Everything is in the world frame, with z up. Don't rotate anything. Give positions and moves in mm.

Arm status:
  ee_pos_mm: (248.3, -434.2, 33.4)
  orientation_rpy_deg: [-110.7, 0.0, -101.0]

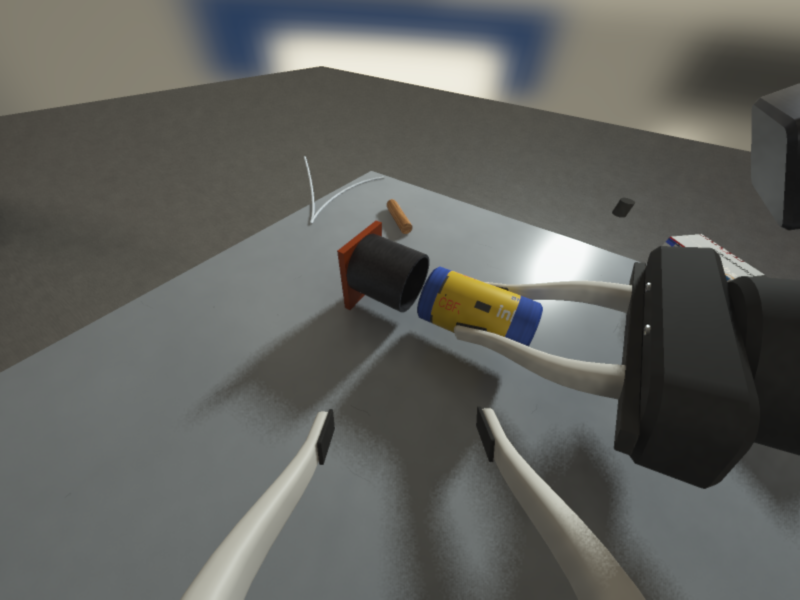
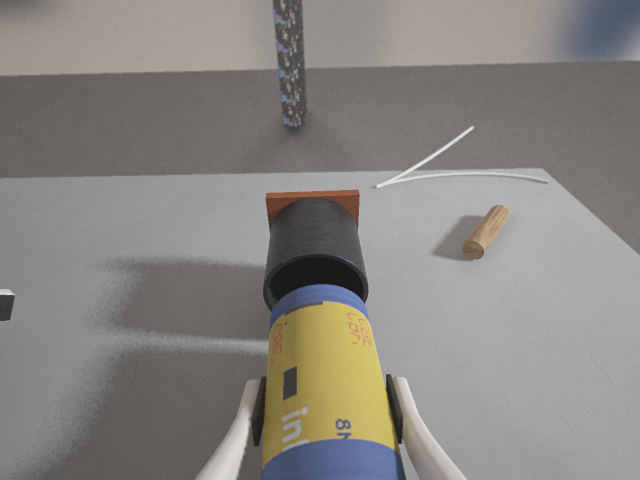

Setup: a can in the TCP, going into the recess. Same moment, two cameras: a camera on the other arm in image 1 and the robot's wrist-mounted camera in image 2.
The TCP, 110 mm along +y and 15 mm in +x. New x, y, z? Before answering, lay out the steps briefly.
Now at (248.3, -434.2, 33.4)
Move by (15.0, 110.0, 0.0)
x: 248.3 + 15.0 = 263.3
y: -434.2 + 110.0 = -324.2
z: 33.4 + 0.0 = 33.4
Answer: (263.3, -324.2, 33.4)
